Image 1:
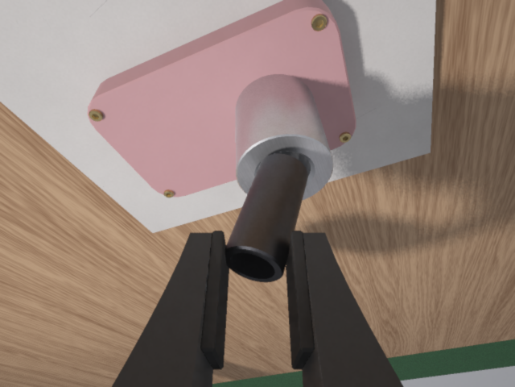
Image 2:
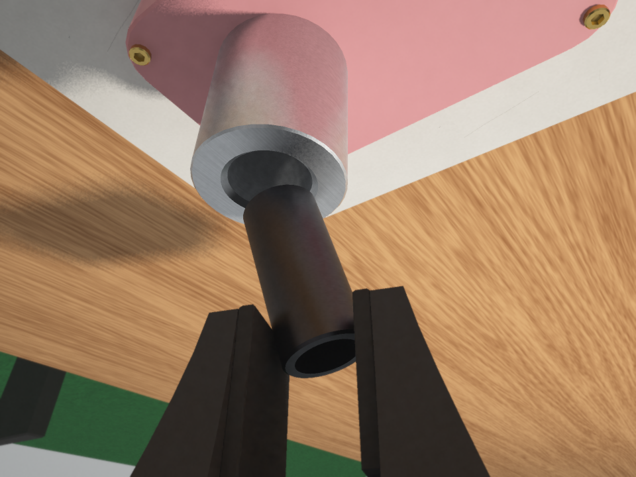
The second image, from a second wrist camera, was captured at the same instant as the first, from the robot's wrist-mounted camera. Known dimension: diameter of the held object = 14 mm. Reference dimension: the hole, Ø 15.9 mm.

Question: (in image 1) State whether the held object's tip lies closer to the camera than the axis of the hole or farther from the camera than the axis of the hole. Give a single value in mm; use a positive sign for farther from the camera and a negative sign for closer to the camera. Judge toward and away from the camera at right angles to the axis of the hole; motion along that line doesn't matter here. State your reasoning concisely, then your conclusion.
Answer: Image 1: tip at (283, 173), hole at (284, 174)
Image 2: tip at (280, 212), hole at (269, 185)
Let g be the gap along the axis, d the offset away from image 1's camera, and s the offset to the right in image 1
s ≈ -0.4 mm
In image 1 it looks -0.3 mm out along the axis: 0.71 g + 0.7 d = -0.3
In image 2 it looks 4.8 mm out along the axis: 0.76 g - 0.54 d + 0.36 s = 4.8
Solving: g = 3.6 mm, d = -4.1 mm
Answer: -4.1

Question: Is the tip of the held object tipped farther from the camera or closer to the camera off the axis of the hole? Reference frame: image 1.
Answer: Farther

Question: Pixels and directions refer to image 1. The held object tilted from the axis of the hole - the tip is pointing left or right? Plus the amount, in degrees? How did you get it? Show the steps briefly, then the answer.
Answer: Tip at (283, 173)
30 mm back along its center line: (252, 265)
If it were straight, that would be at (297, 270)
The difference has a component of 43.6 px left
At about 4.56 px/mm, that's 43.6 / 4.56 = 9.6 mm
Its back end leans asin(9.6 / 30) = 19° that way, so its tip points right
Answer: Right, 19°
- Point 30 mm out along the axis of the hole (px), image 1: (298, 264)
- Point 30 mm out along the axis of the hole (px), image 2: (251, 337)
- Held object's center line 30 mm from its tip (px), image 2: (327, 355)
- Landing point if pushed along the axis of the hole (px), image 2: (281, 197)
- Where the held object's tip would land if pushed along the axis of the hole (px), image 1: (281, 164)
